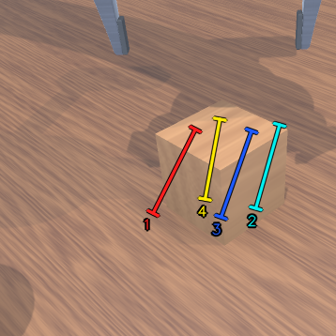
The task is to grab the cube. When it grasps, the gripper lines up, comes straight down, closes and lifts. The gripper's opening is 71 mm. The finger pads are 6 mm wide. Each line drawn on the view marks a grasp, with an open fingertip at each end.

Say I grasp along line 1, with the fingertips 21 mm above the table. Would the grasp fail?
Yes
